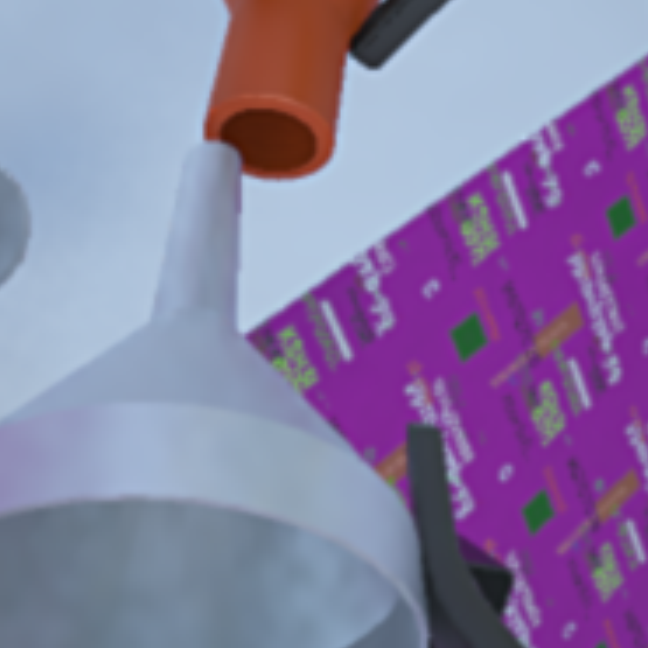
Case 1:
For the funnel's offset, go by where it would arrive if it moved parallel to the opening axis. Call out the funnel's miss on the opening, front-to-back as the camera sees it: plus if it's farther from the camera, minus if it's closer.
-2.6 mm
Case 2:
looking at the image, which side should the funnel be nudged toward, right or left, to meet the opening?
right
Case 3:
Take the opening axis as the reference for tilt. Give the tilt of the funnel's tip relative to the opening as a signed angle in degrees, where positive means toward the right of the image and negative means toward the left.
-4°
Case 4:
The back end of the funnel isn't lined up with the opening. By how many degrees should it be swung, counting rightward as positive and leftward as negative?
-4°
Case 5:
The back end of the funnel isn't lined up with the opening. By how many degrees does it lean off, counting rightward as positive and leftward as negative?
+4°
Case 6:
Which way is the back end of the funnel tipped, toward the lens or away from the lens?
Toward the lens
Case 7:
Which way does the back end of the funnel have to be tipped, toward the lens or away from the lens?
Away from the lens
